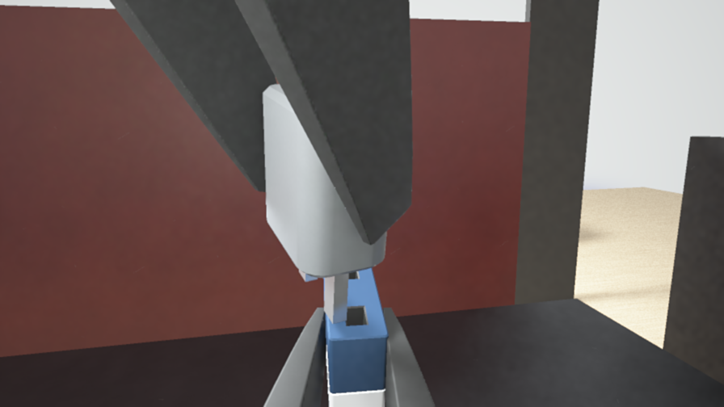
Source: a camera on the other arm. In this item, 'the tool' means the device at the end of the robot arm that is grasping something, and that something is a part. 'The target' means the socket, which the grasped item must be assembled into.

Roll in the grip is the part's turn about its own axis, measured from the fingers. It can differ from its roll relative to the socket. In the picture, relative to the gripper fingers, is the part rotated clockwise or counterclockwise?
It's rotated clockwise.

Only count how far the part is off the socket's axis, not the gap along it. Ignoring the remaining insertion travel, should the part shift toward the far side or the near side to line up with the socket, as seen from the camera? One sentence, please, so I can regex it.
It should shift toward the far side.

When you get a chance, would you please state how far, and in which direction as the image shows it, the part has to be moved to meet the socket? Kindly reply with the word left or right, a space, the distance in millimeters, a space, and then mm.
right 9.4 mm

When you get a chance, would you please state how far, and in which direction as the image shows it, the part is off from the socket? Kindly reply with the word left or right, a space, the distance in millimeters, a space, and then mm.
left 9.4 mm

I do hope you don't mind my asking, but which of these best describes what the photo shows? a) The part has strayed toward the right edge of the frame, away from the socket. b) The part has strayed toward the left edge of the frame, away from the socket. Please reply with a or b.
b

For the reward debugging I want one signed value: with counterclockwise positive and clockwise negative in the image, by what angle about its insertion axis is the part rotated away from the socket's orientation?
19°

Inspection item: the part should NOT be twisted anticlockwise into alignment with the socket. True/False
True

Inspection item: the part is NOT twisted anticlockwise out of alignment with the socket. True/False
False

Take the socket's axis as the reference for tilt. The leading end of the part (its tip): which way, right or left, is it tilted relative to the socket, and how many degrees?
Left, 2°
